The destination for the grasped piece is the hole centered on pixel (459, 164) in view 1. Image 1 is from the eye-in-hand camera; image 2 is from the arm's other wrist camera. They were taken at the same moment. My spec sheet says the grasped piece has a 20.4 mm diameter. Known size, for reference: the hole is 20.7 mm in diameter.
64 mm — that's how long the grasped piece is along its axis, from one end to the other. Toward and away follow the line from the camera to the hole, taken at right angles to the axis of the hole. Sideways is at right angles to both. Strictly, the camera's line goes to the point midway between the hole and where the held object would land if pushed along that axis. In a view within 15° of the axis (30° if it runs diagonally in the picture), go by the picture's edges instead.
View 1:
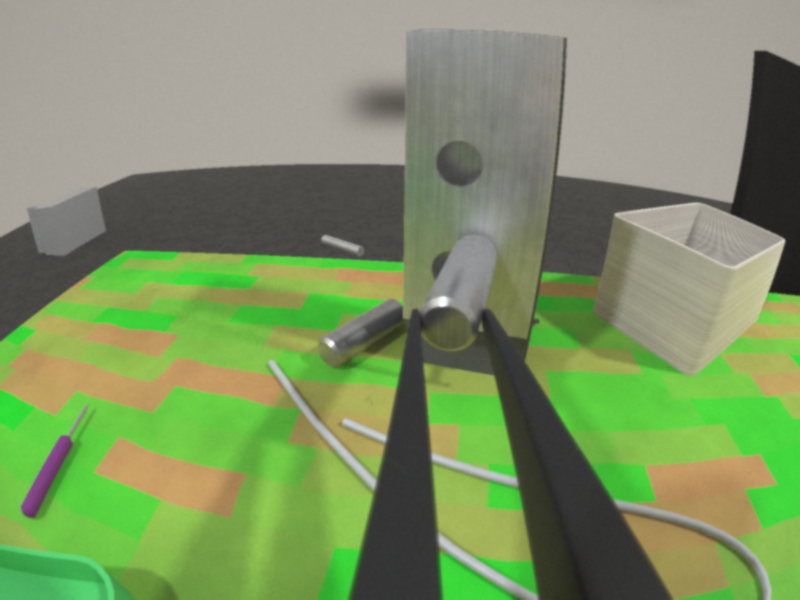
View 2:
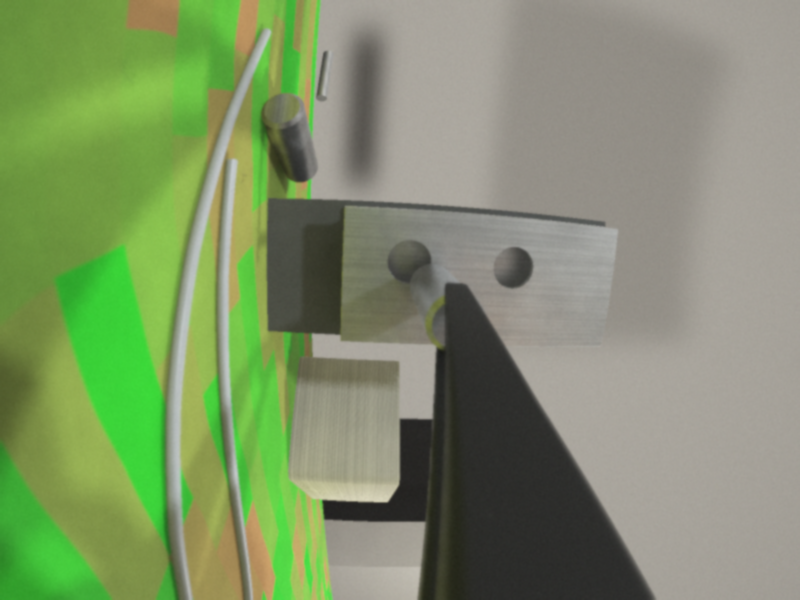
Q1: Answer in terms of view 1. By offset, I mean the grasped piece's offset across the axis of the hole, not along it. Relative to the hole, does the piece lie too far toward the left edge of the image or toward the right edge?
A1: It lies too far toward the right edge.
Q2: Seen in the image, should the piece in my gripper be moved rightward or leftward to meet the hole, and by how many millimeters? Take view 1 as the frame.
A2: Leftward, 25.8 mm
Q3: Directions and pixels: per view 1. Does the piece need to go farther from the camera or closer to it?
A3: Closer to the camera, by 32.5 mm.
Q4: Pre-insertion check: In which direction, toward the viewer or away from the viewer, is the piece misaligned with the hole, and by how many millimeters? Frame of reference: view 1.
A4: Away from the viewer, 32.5 mm
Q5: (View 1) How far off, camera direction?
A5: 32.5 mm too far from the camera.
